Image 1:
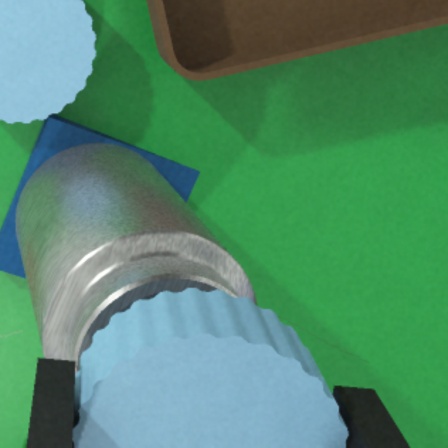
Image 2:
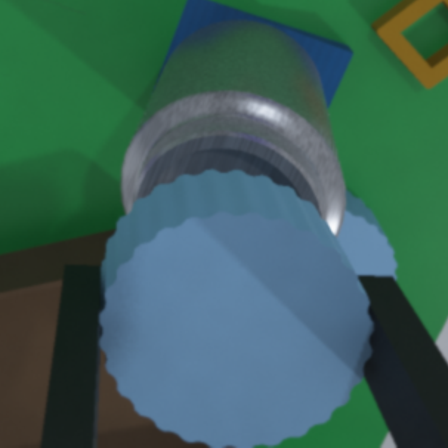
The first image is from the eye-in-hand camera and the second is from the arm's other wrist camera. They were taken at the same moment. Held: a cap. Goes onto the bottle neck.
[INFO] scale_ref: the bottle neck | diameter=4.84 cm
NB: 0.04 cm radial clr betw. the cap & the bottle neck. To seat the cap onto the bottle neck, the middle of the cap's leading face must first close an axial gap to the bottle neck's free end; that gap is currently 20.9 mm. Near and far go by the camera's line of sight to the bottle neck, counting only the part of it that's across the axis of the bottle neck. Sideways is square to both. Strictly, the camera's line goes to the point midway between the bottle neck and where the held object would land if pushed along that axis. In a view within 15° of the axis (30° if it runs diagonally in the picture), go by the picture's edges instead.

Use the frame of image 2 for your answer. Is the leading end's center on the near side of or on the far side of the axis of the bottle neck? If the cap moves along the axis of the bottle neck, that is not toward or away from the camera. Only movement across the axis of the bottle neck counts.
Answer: far side
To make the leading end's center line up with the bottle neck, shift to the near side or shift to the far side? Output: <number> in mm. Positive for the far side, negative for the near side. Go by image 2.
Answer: -3.7
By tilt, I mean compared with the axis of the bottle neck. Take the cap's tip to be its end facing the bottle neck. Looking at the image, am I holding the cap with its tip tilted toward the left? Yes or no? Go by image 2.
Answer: Yes
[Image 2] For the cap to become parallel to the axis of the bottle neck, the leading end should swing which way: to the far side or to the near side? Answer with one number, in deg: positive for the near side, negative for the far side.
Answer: +1
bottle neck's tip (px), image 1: [167, 363]
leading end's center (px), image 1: [195, 400]
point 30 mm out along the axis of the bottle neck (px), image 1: [207, 441]
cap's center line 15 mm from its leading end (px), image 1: [204, 444]
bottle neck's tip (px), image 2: [225, 221]
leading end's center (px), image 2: [221, 280]
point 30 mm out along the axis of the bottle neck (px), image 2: [218, 288]
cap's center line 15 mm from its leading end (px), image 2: [230, 321]
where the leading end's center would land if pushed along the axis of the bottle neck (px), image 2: [225, 234]
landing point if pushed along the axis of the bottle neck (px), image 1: [168, 350]
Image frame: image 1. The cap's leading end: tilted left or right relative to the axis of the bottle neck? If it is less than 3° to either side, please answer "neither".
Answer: right
